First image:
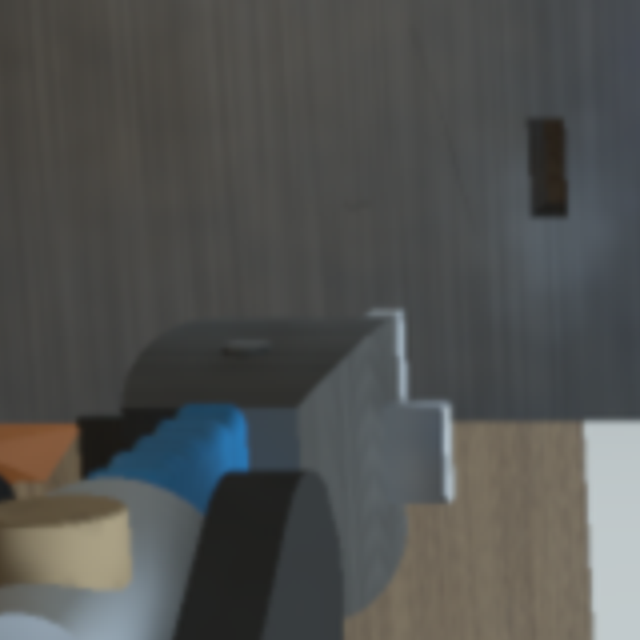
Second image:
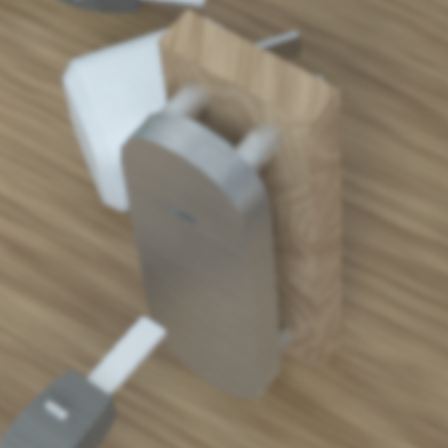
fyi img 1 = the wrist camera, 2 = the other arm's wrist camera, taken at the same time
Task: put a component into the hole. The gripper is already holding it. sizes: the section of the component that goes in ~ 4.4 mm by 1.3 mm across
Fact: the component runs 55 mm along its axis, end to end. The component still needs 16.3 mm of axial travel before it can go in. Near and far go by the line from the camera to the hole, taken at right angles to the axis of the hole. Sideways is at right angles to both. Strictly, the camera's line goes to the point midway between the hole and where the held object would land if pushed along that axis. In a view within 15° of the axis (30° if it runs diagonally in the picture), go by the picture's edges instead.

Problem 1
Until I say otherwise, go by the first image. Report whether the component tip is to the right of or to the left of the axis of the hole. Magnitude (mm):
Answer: Left, 5.1 mm
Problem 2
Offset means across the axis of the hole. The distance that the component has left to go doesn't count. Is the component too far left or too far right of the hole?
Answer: left
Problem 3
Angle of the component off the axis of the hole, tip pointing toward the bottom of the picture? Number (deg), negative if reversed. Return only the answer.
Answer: 1
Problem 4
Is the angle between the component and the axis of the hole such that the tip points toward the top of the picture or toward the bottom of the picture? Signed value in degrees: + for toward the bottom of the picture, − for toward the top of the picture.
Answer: 1
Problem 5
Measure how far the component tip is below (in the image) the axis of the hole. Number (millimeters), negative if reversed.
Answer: 6.5
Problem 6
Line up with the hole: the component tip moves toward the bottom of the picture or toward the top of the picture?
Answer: Up
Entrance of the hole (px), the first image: (547, 168)
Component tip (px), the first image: (391, 356)
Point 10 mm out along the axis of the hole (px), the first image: (517, 194)
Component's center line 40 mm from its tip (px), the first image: (163, 564)
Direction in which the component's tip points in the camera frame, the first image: [-0.01, -0.23, 0.97]
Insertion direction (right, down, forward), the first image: [-0.01, -0.25, 0.97]
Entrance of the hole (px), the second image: (183, 215)
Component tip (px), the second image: (154, 325)
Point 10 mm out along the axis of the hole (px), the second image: (143, 259)
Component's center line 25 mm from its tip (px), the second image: (47, 445)
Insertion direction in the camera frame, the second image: [0.59, -0.67, 0.45]
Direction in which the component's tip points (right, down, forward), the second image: [0.60, -0.66, 0.45]
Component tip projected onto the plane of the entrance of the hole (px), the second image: (217, 252)
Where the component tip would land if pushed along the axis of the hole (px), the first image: (451, 297)
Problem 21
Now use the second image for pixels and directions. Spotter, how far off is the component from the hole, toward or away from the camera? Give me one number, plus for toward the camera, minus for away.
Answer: -1.9 mm
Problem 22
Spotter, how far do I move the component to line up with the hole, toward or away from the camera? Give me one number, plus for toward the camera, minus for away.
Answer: +1.9 mm
